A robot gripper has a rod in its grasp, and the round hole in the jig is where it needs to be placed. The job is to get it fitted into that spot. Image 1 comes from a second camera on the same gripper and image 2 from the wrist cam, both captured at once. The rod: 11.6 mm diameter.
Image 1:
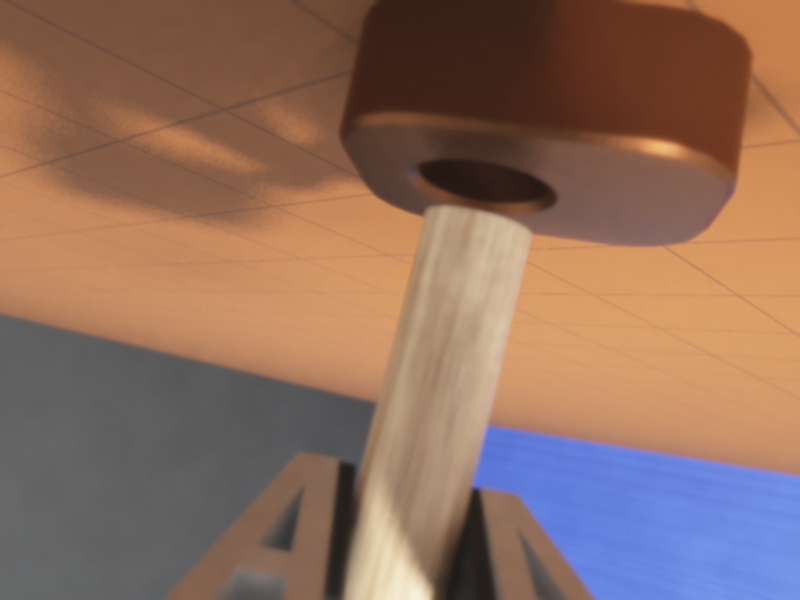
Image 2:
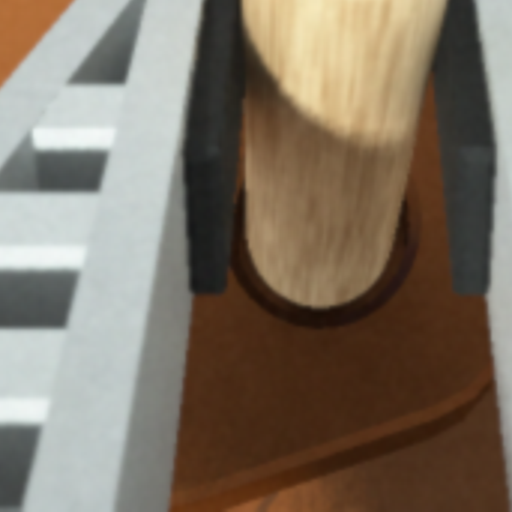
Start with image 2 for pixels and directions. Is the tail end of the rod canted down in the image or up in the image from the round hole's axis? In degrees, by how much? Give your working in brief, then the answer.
Leading end at (320, 227)
30 mm back along its center line: (336, 65)
If it were straight, that would be at (314, 101)
The difference has a component of 37.1 px up in the image
At about 16.16 px/mm, that's 37.1 / 16.16 = 2.3 mm
Its tail end leans asin(2.3 / 30) = 4° that way, so its leading end points down in the image
So: up, 4°
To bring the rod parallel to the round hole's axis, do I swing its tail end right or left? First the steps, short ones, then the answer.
Leading end at (320, 227)
30 mm back along its center line: (336, 65)
If it were straight, that would be at (314, 101)
The difference has a component of 21.7 px right
At about 16.13 px/mm, that's 21.7 / 16.13 = 1.3 mm
Its tail end leans asin(1.3 / 30) = 2° that way, so its leading end points left
So: left
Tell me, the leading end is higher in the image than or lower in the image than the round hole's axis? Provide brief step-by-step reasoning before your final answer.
Leading end at (320, 227), round hole at (321, 216)
Gap along the axis ≈ 4.5 mm
Pushed straight in, it lands at (320, 241)
Its miss has a component of 25.1 px down in the image
Scale that way ≈ 12.99 px/mm
Offset = 25.1 / 12.99 = 1.9 mm
So: lower
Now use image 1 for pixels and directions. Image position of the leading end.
(478, 223)
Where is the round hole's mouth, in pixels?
(481, 188)
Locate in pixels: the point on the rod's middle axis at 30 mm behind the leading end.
(410, 502)
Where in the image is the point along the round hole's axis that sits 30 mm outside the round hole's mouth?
(431, 461)
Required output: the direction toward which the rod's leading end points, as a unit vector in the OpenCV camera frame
[0.24, -0.96, 0.10]
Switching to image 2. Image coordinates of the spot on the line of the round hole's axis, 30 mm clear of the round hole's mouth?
(316, 94)
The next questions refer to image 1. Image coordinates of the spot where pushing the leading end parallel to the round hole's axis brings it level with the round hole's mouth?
(485, 183)
